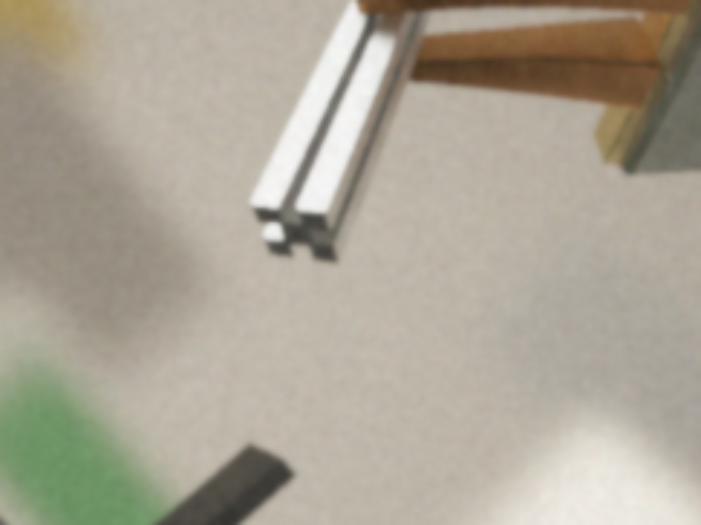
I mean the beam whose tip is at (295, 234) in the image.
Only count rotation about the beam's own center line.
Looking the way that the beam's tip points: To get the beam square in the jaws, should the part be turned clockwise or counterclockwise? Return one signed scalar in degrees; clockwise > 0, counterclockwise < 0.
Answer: -13.6
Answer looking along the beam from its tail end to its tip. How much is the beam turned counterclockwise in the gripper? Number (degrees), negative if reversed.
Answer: -13.6
